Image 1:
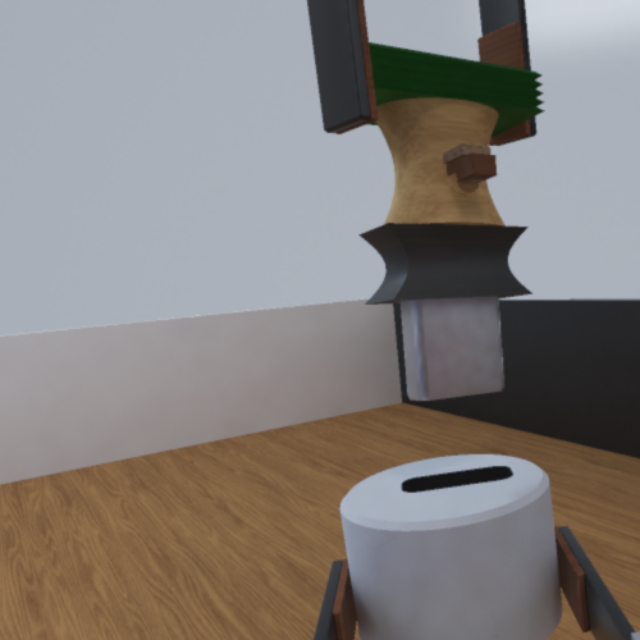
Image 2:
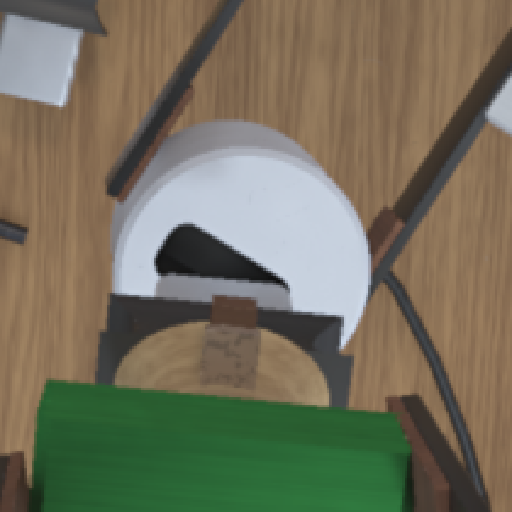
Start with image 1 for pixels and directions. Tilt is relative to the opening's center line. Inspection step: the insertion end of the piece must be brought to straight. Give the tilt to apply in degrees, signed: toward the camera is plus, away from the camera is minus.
-6°
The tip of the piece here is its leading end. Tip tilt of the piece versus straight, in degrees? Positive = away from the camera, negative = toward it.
-6°
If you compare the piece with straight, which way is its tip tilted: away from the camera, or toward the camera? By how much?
Toward the camera, 6 degrees
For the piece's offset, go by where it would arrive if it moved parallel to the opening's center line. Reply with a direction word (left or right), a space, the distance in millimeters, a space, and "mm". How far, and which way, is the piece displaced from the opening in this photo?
right 3 mm
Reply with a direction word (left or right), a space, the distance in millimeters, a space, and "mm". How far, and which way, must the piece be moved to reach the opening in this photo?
left 3 mm
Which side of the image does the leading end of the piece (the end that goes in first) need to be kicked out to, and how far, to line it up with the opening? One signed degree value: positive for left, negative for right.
-3°
